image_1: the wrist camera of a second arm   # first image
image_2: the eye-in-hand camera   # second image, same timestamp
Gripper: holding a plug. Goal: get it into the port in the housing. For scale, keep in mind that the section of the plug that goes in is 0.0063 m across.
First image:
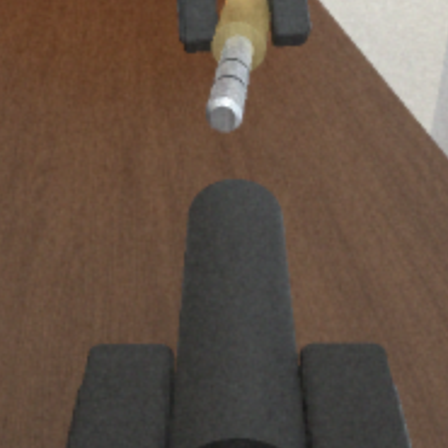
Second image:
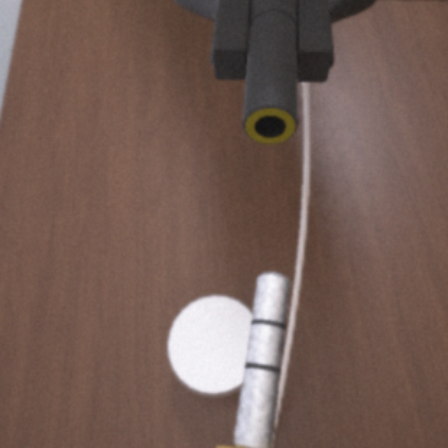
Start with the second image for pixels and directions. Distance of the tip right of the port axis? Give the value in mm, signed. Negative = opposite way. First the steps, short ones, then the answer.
Tip at x=274, y=276, port at x=270, y=126
Gap along the axis ≈ 31.5 mm
Pushed straight in, it lands at x=276, y=148
Its miss has a component of 6.9 px right
Scale that way ≈ 4.56 px/mm
Offset = 6.9 / 4.56 = 1.5 mm
Answer: 1.5

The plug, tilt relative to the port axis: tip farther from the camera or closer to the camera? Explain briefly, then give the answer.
If it were straight, the plug would be seen about 67° from end-on
It's seen about 72° from end-on
Its back end leans 72 - 67 = 5° farther from the camera, so its tip points closer to the camera
Answer: closer

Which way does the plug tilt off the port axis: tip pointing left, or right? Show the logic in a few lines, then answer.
Tip at x=274, y=276
20 mm back along its center line: x=260, y=387
If it were straight, that would be at x=273, y=387
The difference has a component of 12.7 px left
At about 5.96 px/mm, that's 12.7 / 5.96 = 2.1 mm
Its back end leans asin(2.1 / 20) = 6° that way, so its tip points right
Answer: right

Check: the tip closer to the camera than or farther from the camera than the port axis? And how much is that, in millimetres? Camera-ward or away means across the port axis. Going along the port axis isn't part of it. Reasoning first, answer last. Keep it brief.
The second image: tip at x=274, y=276, port at x=270, y=126
The first image: tip at x=222, y=117, port at x=235, y=217
Let g be the gap along the axis, d the offset away from the second image's camera, and s the offset to the right in the second image
s ≈ 1.5 mm
In the second image it looks 27.6 mm out along the axis: 0.72 g + 0.69 d - 0.01 s = 27.6
In the first image it looks 15.3 mm out along the axis: 0.65 g - 0.76 d + 0.04 s = 15.3
Solving: g = 31.6 mm, d = 7.0 mm
Answer: farther, 7.0 mm

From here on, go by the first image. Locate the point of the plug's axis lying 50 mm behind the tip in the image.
x=246, y=14

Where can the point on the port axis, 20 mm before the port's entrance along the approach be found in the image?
x=234, y=122

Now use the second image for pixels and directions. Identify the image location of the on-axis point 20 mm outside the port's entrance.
x=268, y=205

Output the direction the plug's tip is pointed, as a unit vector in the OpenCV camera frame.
[0.16, -0.90, 0.40]

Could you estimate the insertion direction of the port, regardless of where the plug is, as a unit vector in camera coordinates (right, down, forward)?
[0.07, -0.87, 0.49]

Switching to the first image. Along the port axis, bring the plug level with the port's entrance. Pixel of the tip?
x=220, y=262
